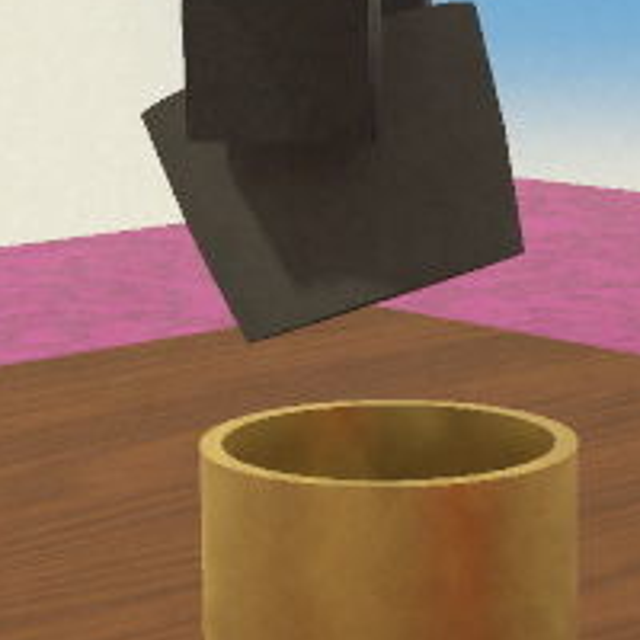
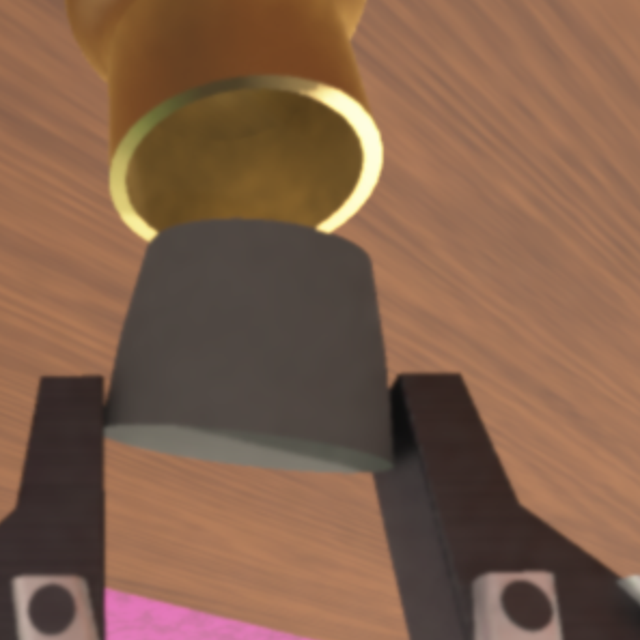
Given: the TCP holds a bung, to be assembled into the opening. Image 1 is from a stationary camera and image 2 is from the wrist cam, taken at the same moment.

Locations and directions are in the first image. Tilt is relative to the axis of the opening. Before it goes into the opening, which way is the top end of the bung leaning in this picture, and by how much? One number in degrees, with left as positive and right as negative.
18°
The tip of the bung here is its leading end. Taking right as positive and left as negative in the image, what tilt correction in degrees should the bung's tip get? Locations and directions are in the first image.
-18°
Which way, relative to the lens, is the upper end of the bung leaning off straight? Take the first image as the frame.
Away from the lens
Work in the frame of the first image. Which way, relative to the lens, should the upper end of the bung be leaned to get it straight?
Toward the lens
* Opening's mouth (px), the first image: [387, 440]
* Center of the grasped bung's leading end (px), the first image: [385, 298]
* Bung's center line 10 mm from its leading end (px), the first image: [353, 201]
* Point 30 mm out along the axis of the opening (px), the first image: [385, 137]
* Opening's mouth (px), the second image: [243, 179]
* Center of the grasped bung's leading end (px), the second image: [256, 260]
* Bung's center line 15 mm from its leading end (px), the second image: [247, 374]
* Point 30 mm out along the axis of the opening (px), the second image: [271, 366]
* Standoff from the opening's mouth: 0.0142 m
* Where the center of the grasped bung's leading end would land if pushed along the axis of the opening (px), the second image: [244, 179]
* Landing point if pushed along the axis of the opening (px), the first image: [386, 440]
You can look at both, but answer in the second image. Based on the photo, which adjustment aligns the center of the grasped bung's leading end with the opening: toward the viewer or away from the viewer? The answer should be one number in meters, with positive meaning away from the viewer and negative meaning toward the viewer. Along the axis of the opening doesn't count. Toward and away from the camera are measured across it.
-0.0001
